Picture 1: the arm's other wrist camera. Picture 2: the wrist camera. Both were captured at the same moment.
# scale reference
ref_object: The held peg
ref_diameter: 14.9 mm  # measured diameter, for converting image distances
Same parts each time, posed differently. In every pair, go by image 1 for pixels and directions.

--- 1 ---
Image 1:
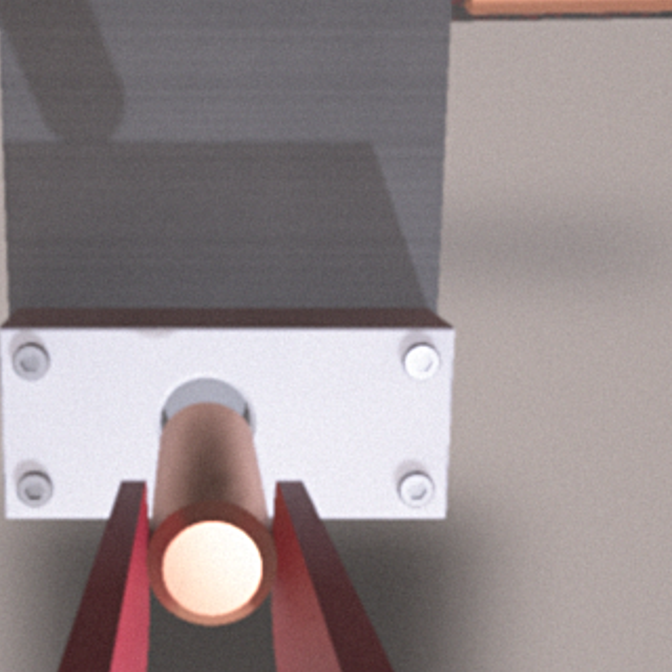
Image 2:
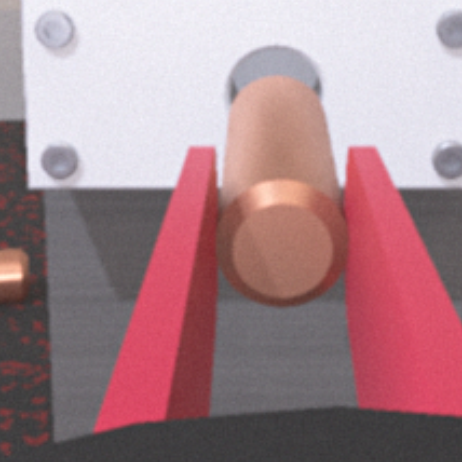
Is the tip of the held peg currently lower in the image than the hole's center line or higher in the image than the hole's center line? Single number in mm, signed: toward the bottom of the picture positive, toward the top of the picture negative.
0.0
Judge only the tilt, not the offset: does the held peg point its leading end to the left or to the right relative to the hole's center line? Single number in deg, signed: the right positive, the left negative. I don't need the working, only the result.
0
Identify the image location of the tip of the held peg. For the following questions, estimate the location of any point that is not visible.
(206, 446)
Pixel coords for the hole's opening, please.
(205, 422)

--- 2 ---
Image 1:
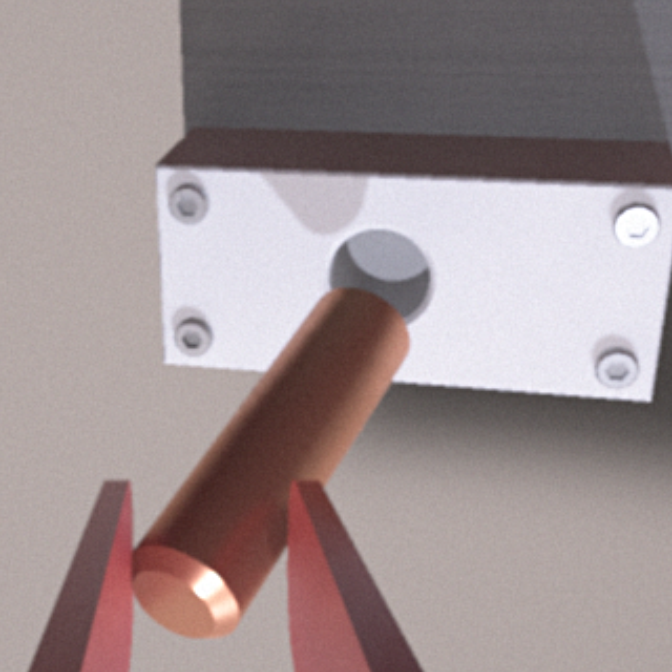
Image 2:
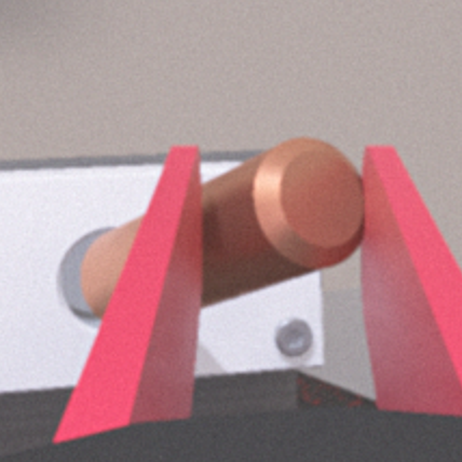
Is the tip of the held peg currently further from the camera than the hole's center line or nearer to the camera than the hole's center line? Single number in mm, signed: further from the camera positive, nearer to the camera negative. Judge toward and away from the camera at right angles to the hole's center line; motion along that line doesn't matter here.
1.7
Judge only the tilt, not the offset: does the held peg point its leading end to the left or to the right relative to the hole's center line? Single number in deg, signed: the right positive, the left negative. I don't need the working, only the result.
11
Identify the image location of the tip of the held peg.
(366, 323)
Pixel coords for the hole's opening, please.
(378, 279)

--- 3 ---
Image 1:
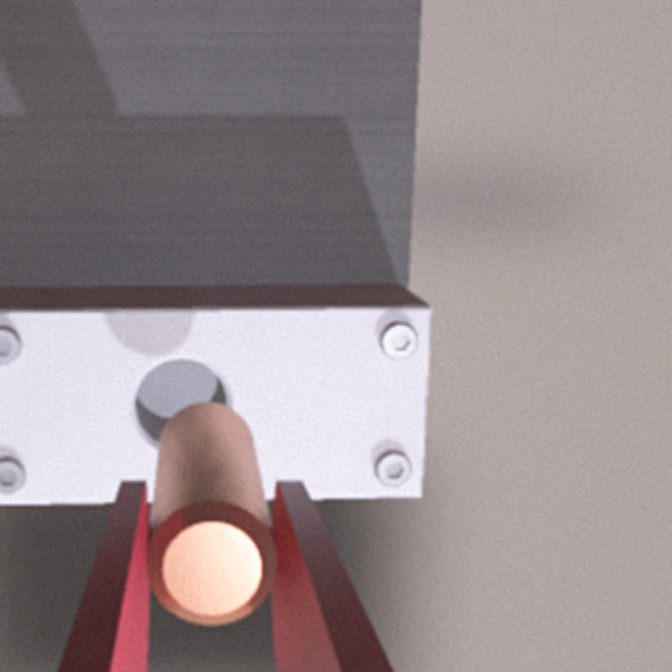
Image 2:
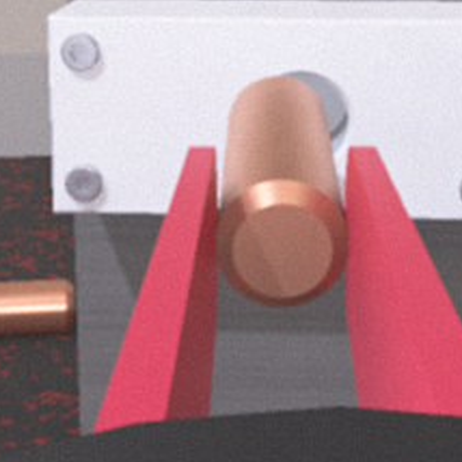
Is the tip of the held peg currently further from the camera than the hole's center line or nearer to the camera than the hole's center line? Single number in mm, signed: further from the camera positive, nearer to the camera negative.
3.9
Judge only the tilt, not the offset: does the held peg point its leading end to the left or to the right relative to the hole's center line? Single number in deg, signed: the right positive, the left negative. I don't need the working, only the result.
3
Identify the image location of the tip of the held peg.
(206, 446)
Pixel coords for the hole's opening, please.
(181, 405)
